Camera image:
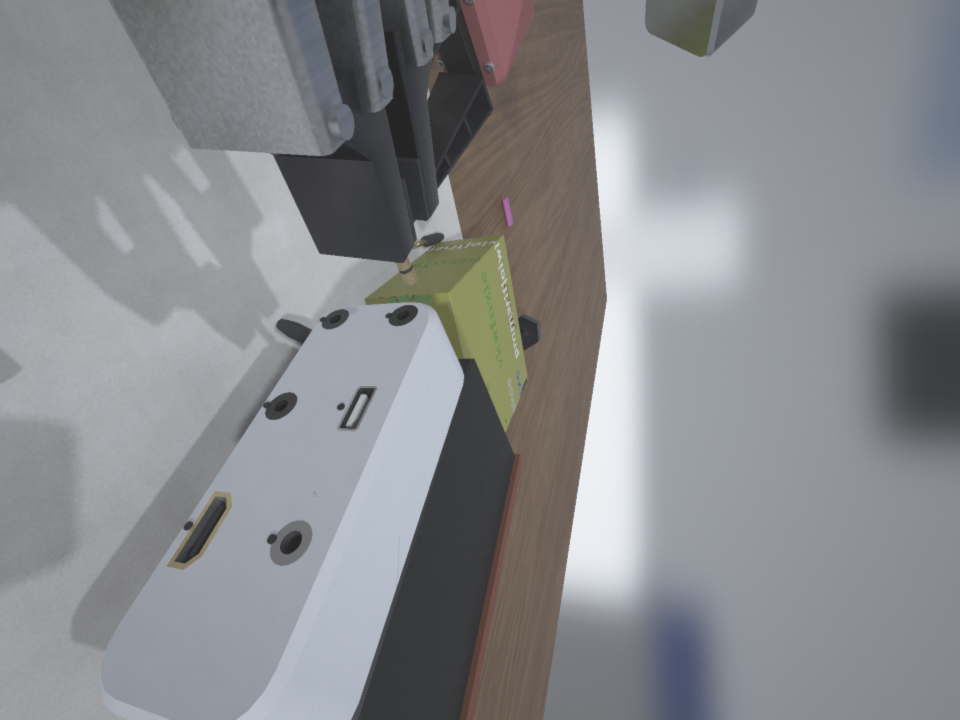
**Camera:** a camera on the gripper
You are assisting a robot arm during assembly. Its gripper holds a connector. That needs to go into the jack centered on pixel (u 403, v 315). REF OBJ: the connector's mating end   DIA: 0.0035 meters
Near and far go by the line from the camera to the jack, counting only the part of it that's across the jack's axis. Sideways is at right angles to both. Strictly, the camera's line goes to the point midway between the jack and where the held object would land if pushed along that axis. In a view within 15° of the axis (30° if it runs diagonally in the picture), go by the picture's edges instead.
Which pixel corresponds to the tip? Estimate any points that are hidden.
(412, 282)
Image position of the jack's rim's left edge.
(397, 318)
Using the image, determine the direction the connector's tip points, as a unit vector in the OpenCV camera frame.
[0.28, 0.66, 0.70]
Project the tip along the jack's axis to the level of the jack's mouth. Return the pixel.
(429, 319)
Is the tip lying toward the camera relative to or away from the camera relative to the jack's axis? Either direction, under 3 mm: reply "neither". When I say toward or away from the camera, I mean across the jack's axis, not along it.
toward
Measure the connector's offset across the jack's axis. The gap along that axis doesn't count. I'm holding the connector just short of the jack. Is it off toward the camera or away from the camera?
It's off toward the camera.
